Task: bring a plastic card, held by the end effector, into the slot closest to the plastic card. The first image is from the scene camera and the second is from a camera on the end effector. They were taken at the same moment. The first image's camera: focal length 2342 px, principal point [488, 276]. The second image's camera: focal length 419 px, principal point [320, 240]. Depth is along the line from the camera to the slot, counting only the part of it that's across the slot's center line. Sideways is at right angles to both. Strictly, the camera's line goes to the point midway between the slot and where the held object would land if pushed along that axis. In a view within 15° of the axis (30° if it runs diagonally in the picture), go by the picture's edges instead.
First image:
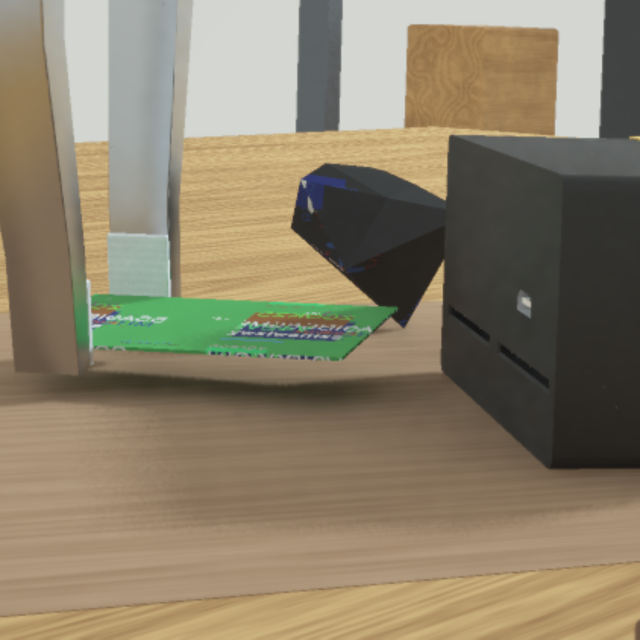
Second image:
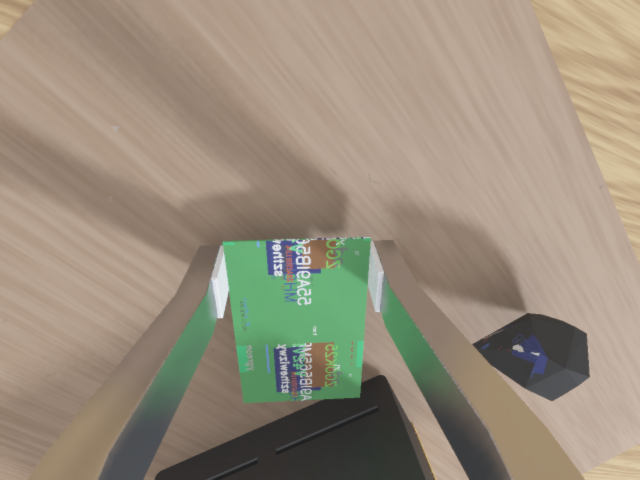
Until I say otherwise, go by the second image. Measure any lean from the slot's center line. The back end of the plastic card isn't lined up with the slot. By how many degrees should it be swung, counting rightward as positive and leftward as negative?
-23°
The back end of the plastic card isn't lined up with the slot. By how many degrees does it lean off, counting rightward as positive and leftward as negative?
+23°
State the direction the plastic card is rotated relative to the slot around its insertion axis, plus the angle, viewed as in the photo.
clockwise, 6°
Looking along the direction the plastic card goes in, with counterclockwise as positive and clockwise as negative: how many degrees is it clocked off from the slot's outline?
-6°
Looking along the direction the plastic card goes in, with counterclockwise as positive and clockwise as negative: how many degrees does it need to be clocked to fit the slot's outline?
6°
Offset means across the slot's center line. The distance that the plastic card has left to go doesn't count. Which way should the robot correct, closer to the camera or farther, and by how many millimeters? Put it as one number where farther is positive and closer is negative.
-2 mm
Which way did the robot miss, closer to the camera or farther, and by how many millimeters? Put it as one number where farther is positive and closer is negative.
+2 mm
